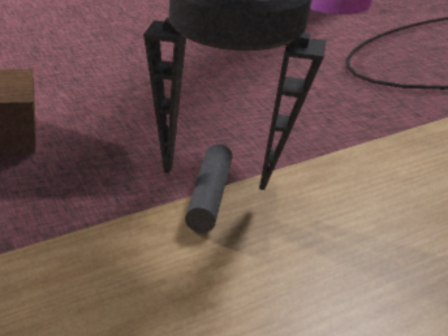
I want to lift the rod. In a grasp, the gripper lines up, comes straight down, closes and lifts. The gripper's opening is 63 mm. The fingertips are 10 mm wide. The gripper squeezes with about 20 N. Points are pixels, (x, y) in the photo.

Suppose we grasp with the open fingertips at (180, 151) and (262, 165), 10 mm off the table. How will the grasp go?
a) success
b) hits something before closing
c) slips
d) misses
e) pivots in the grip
a
